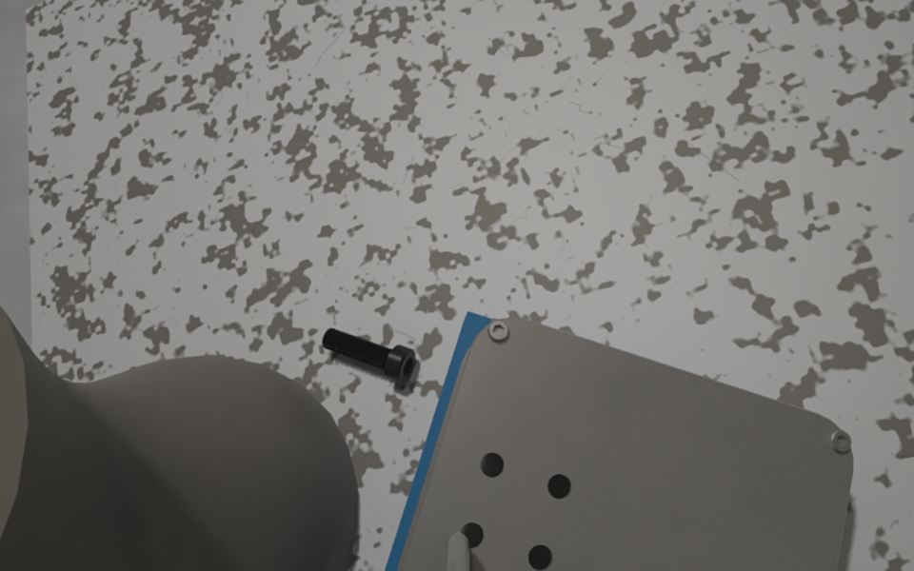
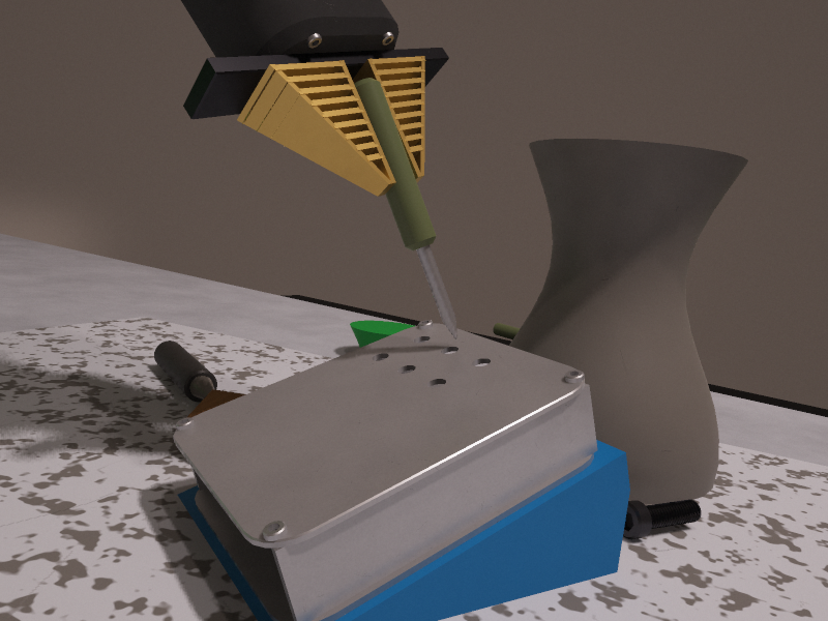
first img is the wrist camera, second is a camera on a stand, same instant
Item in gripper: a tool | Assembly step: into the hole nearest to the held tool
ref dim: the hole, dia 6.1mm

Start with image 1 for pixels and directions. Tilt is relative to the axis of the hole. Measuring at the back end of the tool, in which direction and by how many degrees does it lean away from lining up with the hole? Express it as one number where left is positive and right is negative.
+5°
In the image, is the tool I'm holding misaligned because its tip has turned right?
Yes
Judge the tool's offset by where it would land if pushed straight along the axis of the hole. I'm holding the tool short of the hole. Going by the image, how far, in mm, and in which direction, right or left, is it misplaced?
3.4 mm, left
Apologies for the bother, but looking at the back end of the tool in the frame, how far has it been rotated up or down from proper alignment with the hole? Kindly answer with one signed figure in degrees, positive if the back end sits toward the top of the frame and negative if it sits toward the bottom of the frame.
-16°
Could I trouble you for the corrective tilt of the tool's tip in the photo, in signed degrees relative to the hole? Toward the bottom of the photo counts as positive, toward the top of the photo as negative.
+16°
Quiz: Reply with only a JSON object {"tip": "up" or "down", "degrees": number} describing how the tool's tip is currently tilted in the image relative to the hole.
{"tip": "up", "degrees": 16}
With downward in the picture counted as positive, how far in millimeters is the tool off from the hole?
-1.0 mm
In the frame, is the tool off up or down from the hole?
up
